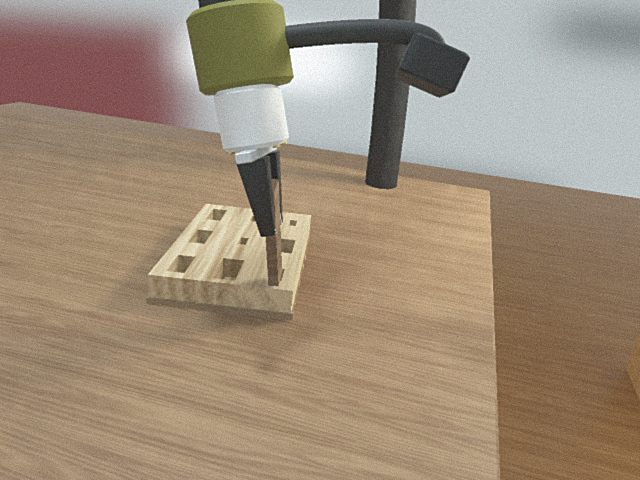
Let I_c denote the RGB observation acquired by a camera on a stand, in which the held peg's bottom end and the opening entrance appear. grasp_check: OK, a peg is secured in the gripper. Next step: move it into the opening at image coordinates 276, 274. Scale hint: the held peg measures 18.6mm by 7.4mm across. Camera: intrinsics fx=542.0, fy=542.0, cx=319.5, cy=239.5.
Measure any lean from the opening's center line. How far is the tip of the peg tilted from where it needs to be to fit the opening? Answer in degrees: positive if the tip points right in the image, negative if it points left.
+5°

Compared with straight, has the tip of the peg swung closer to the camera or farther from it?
farther

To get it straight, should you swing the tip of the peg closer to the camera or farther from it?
closer

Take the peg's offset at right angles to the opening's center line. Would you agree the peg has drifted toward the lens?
Yes

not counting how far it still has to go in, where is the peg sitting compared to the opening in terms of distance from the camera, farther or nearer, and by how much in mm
nearer, 14.8 mm

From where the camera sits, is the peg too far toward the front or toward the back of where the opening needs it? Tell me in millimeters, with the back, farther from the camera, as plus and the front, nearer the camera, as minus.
-14.8 mm
